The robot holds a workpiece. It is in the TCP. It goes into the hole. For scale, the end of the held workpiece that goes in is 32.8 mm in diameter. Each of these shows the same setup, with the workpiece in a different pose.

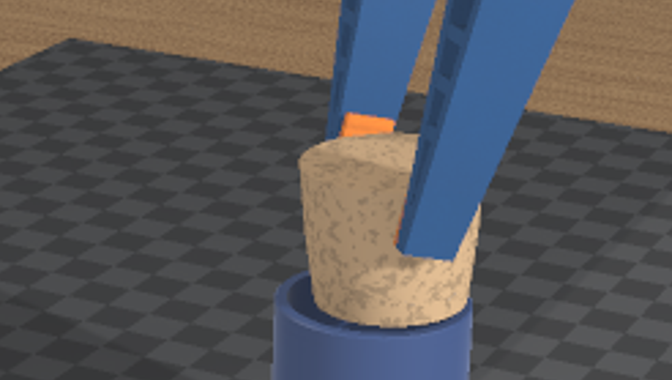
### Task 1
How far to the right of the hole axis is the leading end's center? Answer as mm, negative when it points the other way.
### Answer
3
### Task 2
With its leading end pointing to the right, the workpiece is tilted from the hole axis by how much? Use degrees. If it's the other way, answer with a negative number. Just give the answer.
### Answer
2
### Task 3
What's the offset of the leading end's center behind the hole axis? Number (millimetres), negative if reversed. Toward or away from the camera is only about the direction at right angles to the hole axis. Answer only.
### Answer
0
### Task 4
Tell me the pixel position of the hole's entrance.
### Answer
[373, 298]
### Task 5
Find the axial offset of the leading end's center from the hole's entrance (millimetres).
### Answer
1

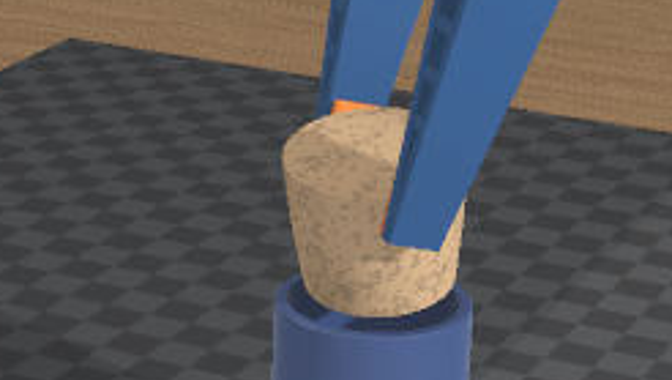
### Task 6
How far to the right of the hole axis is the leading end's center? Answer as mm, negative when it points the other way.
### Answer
1
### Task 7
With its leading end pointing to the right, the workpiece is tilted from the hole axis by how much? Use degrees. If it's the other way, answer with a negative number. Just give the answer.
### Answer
4
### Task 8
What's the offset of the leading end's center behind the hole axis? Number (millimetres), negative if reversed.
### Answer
3
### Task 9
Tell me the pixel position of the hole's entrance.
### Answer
[373, 298]
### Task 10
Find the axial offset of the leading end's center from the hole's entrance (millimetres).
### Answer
4

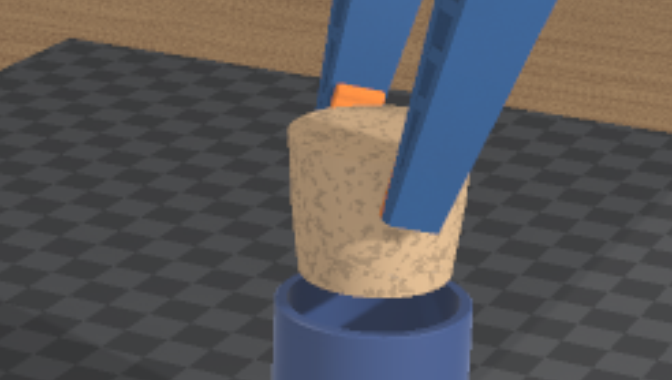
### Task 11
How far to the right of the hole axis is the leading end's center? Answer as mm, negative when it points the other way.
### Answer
0
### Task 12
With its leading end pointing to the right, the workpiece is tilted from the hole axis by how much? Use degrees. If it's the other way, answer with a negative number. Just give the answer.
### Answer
0
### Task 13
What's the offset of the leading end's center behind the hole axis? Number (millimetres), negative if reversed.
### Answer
0
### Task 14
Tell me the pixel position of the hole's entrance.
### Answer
[373, 298]
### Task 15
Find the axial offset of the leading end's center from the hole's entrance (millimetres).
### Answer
6

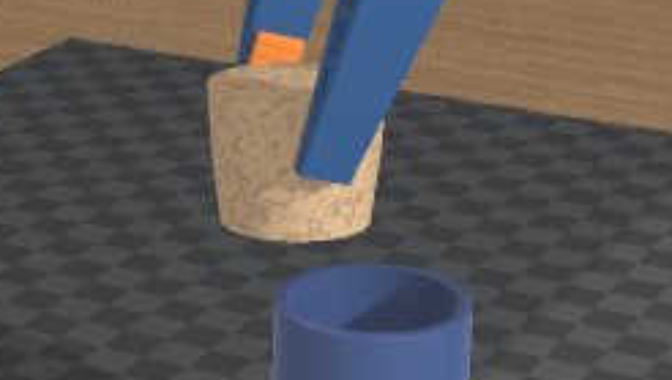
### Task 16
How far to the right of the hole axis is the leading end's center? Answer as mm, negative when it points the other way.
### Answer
-16
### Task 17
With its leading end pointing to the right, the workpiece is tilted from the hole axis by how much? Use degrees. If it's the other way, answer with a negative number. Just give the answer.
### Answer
1
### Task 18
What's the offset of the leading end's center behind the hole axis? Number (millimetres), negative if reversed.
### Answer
11
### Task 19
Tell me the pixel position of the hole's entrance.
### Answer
[373, 298]
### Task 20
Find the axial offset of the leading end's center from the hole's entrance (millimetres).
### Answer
12

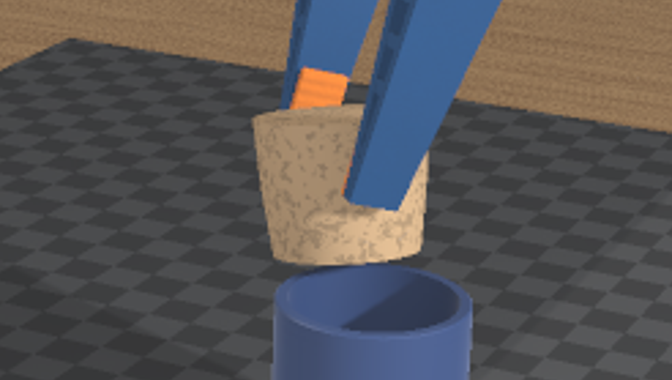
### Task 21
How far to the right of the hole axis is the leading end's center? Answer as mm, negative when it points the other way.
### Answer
-6
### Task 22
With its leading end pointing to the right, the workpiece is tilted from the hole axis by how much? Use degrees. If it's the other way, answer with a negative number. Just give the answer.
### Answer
5
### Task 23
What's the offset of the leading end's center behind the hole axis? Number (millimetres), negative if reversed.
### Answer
16
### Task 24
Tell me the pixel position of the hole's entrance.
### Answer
[373, 298]
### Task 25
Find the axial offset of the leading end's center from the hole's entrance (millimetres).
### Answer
3

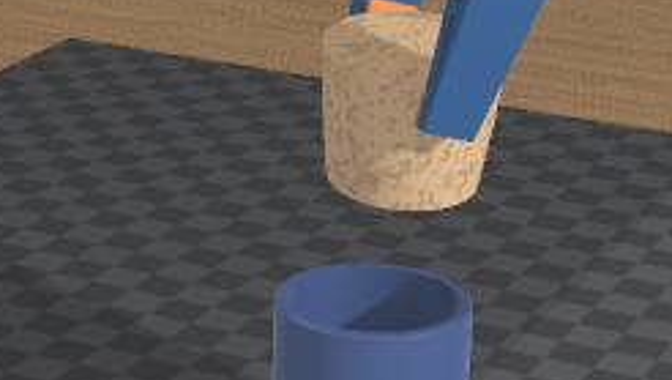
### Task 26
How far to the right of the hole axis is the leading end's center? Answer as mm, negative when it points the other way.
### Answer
4
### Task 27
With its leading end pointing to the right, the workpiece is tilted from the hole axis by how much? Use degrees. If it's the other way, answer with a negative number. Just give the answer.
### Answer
-3
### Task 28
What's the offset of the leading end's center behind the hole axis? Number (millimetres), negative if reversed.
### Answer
12
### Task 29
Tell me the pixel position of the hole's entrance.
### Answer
[373, 298]
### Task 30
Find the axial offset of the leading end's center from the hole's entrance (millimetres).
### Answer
21
